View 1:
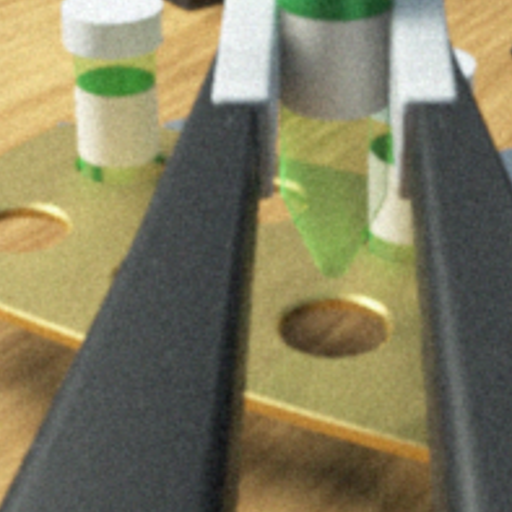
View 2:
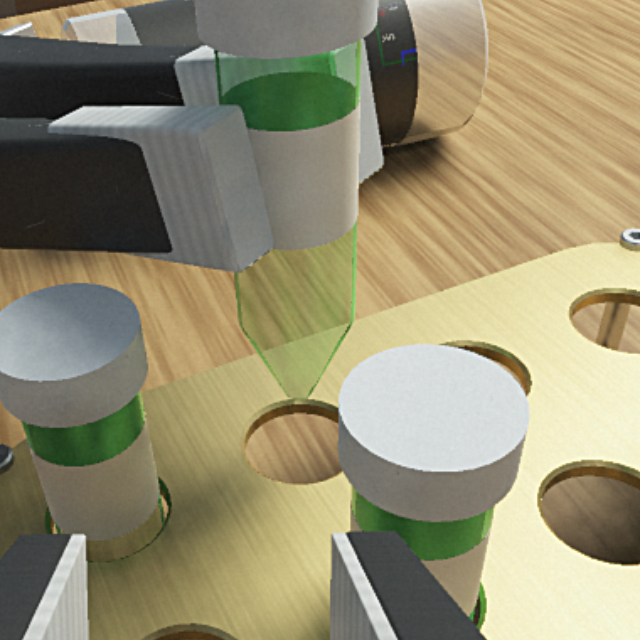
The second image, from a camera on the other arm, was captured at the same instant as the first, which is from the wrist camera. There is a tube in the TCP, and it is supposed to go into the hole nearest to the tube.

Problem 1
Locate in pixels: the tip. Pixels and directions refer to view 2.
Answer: (298, 390)

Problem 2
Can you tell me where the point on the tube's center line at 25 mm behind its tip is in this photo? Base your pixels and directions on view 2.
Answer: (294, 259)

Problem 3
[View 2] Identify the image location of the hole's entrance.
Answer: (299, 439)

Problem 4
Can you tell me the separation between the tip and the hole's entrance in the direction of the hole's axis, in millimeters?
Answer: 11

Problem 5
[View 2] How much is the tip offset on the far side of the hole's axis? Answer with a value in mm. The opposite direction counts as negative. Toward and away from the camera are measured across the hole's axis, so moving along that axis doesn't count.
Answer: 0

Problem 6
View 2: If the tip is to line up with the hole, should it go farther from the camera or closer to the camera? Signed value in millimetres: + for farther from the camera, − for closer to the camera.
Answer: 0

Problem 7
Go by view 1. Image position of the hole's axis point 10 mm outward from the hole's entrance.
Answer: (334, 276)

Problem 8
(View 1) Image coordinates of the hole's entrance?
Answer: (334, 324)

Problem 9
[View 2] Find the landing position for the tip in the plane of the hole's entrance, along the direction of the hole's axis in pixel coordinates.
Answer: (299, 439)

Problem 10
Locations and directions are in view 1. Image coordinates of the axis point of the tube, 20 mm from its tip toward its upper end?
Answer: (334, 166)

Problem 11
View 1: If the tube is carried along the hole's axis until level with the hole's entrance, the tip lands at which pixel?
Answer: (334, 324)

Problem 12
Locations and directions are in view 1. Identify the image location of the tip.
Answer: (334, 271)

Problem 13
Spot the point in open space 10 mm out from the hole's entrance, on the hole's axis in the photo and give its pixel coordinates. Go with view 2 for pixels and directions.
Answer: (298, 395)

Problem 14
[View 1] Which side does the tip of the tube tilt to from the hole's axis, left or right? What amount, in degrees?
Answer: 0°
